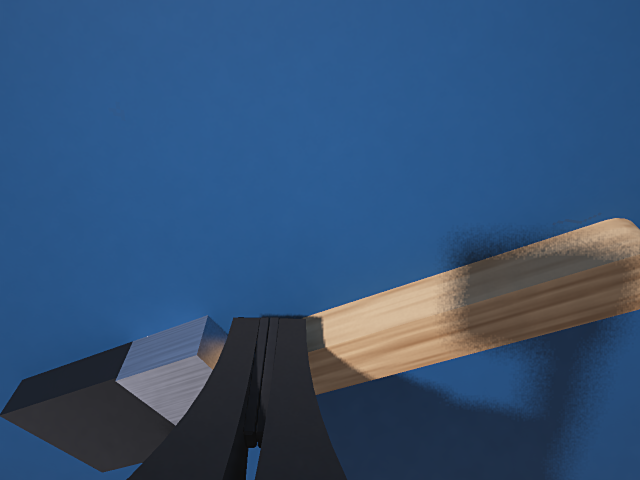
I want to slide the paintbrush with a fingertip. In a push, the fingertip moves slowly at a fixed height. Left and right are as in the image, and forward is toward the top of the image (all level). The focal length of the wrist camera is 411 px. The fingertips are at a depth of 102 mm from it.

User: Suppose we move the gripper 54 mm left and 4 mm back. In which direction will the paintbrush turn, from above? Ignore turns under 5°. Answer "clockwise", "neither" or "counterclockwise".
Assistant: neither

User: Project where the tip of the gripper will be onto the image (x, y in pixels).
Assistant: (59, 335)
